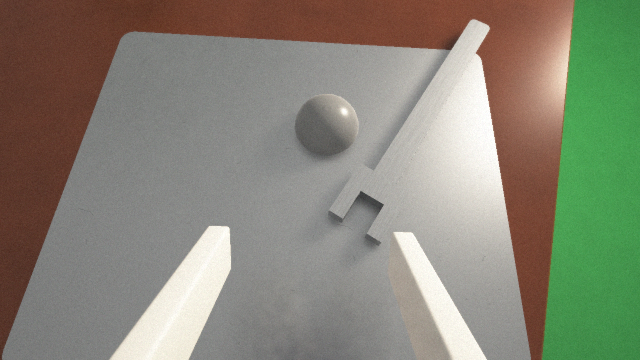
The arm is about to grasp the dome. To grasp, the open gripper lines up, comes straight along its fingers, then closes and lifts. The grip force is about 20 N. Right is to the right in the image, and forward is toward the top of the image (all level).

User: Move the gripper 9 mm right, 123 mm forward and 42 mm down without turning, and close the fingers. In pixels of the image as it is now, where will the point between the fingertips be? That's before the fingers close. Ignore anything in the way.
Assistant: [324, 86]

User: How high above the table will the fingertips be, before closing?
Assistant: 28 mm

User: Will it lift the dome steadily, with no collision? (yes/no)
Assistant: no

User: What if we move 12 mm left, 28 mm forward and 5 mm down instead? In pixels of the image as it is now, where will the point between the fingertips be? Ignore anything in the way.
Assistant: [286, 194]

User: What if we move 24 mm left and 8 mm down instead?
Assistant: [257, 254]

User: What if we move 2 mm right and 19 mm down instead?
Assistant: [314, 259]
